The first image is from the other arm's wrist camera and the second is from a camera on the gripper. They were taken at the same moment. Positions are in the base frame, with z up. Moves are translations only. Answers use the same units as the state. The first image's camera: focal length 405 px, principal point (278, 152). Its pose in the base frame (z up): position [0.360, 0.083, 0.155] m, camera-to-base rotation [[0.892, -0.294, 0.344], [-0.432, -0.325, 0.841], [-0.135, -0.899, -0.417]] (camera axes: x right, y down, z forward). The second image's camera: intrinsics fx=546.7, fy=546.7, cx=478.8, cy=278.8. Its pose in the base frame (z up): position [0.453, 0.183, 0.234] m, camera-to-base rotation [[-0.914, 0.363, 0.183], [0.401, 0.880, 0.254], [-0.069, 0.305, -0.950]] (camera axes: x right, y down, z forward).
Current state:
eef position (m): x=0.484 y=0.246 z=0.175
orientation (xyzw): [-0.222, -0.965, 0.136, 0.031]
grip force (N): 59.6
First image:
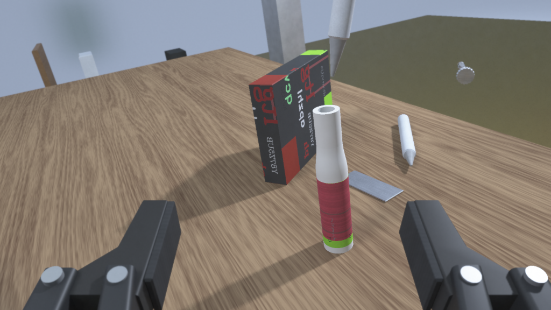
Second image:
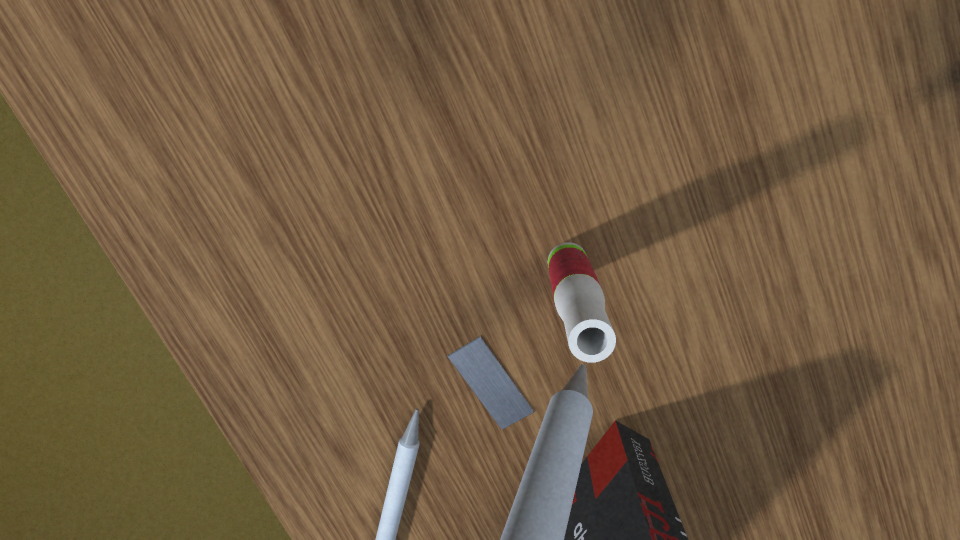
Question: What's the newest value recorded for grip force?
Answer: 59.6 N

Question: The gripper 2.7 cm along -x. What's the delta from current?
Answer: x=-0.027 y=0.000 z=0.000
